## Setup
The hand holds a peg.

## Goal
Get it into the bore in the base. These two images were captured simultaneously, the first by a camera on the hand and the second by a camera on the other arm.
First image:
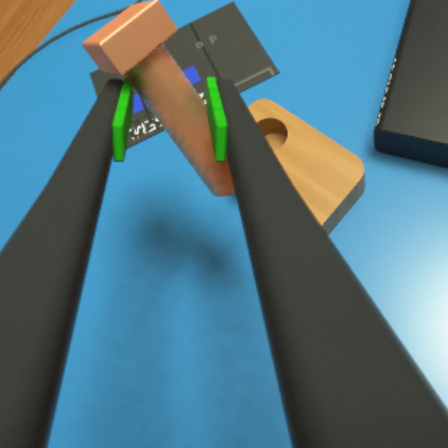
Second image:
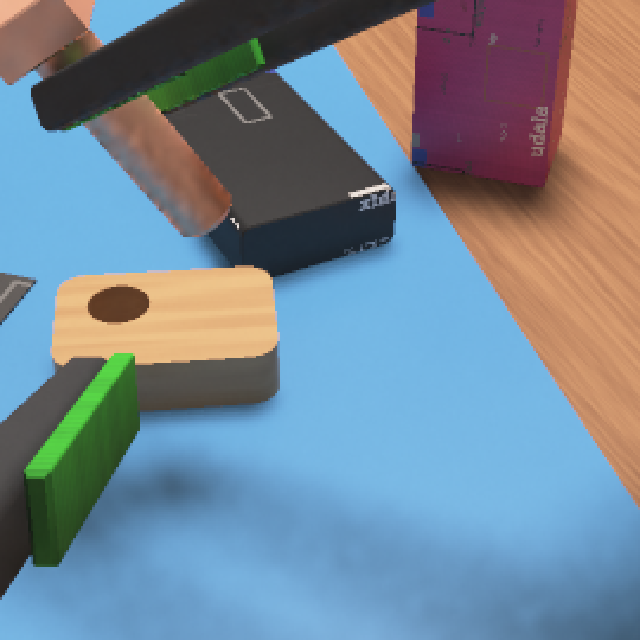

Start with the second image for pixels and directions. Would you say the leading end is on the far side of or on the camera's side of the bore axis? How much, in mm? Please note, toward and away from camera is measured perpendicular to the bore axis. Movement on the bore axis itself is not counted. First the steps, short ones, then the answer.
The second image: leading end at [210, 219], bore at [118, 304]
The first image: leading end at [232, 183], bore at [268, 134]
Let g be the gap along the axis, d the offset away from the second image's camera, and s the offset to the right in the second image
s ≈ 22.5 mm
In the second image it looks 15.7 mm out along the axis: 0.8 g + 0.61 d - 0.02 s = 15.7
In the first image it looks -14.9 mm across the axis (right is positive): 0.82 d + 0.57 s = -14.9
Solving: g = 46.0 mm, d = -33.8 mm
=> 33.8 mm to the camera's side
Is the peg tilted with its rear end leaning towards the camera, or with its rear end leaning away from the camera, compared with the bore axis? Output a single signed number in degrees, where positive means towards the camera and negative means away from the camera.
-9
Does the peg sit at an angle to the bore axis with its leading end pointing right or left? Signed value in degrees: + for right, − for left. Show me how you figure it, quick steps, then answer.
Leading end at [210, 219]
50 mm back along its center line: [51, 36]
If it were straight, that would be at [195, 1]
The difference has a component of 147.5 px left
At about 5.34 px/mm, that's 147.5 / 5.34 = 27.6 mm
Its rear end leans asin(27.6 / 50) = 34° that way, so its leading end points right
=> +34
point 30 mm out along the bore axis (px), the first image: [254, 95]
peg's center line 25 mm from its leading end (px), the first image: [186, 119]
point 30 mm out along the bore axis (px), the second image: [105, 204]
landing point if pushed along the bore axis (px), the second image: [221, 382]
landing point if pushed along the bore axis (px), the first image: [260, 234]
